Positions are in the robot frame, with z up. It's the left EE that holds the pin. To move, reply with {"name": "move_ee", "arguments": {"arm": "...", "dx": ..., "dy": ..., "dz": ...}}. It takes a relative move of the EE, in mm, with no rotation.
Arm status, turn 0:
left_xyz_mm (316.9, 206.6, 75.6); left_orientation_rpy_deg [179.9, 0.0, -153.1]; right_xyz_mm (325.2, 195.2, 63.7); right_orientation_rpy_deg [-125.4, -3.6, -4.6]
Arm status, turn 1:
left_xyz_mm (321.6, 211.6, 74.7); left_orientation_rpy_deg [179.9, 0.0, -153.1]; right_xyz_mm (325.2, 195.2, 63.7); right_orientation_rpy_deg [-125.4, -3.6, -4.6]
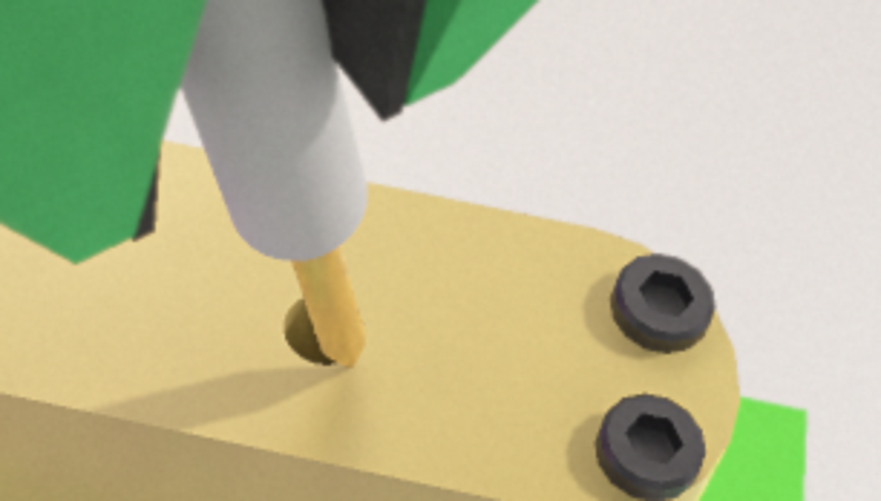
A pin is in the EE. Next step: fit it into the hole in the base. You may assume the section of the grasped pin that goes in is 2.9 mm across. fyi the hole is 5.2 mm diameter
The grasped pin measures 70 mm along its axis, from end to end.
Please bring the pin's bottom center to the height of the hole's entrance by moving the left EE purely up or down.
{"name": "move_ee", "arguments": {"arm": "left", "dx": 0.0, "dy": 0.0, "dz": -0.2}}
